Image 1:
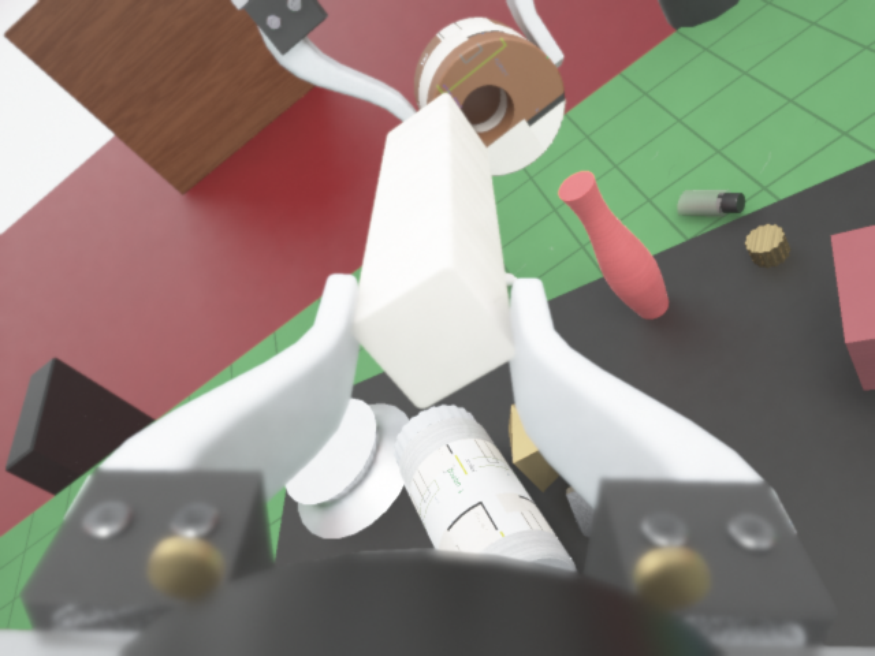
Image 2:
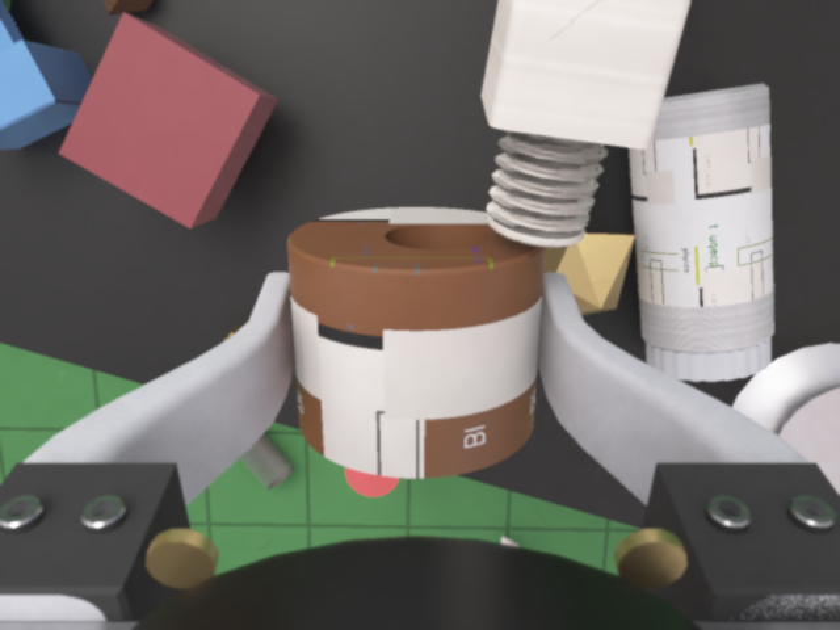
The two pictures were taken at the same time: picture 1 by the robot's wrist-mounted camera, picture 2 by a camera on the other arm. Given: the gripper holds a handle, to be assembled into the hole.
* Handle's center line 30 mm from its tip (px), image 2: (581, 21)
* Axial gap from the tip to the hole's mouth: 3 mm
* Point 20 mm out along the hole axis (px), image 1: (504, 132)
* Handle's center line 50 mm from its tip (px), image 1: (437, 183)
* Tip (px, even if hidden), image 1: (438, 128)
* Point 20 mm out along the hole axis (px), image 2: (438, 110)
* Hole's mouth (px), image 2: (436, 236)
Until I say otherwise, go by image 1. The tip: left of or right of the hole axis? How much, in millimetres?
Left, 16 mm
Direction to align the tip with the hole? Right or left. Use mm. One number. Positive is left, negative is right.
-16
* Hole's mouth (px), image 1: (487, 113)
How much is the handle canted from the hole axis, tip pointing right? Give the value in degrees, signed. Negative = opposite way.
11
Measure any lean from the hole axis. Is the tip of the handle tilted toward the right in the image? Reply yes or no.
yes
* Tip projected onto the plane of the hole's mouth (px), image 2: (532, 247)
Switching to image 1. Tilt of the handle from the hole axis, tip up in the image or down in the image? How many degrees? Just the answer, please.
Down, 2°
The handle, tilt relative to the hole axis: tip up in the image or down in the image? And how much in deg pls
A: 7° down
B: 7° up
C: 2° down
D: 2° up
C
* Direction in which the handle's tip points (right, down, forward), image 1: [0.01, -0.51, 0.86]
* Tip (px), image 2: (534, 227)
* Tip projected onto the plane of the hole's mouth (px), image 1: (436, 126)
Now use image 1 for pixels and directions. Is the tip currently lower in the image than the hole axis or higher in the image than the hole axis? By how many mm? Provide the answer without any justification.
Lower, 3 mm
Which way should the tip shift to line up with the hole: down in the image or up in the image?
Up
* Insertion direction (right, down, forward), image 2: [0.00, 0.93, 0.35]
